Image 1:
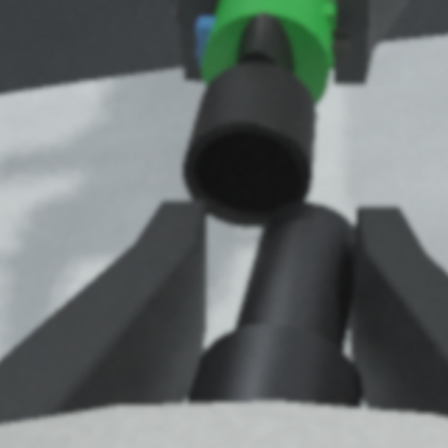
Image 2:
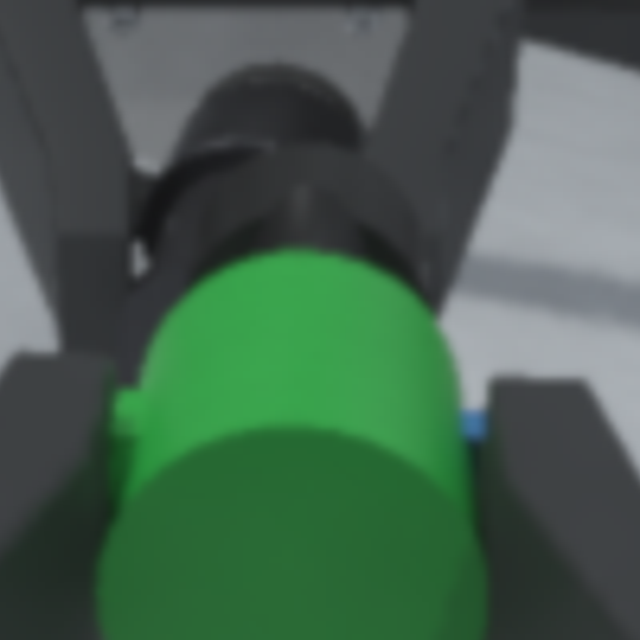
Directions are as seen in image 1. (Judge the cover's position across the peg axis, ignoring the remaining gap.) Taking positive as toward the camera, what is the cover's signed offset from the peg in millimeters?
+8.8 mm

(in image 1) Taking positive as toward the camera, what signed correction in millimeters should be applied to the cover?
-8.8 mm

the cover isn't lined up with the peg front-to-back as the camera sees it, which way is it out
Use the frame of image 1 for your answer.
forward, toward the camera

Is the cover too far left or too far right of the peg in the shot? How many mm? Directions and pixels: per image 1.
Left, 12.7 mm

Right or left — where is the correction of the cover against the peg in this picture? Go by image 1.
Right

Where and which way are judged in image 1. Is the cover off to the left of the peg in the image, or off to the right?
It's off to the left.

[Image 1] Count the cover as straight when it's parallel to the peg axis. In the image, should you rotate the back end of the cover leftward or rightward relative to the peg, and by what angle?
Rightward, 5°
